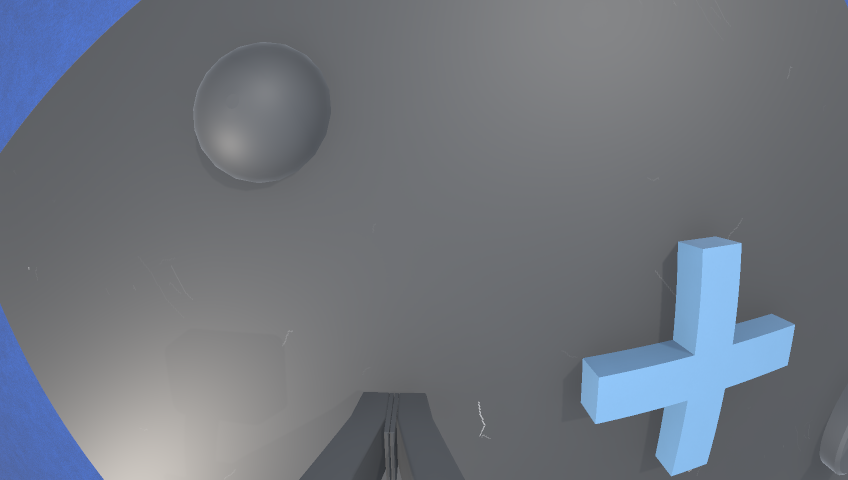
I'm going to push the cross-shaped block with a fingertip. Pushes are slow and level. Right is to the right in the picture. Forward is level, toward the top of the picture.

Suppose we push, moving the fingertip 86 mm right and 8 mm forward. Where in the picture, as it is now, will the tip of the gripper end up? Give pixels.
(621, 386)

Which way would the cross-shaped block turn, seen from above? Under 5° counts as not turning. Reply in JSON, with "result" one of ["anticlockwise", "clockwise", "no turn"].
{"result": "no turn"}
